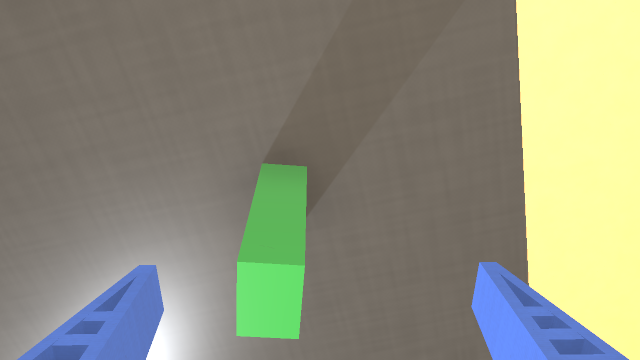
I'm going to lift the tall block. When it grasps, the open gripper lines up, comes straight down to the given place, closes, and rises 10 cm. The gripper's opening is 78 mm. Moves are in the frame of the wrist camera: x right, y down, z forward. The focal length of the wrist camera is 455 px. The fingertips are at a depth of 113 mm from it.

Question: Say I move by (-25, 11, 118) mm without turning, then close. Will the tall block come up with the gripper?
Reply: Yes

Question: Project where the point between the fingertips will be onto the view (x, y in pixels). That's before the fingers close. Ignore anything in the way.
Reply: (270, 253)

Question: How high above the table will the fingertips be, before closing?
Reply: 63 mm

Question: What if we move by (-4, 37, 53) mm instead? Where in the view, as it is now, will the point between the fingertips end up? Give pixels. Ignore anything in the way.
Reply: (307, 354)

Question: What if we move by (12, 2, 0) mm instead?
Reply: (365, 292)

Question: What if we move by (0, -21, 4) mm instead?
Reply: (318, 202)

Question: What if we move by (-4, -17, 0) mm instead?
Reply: (303, 217)
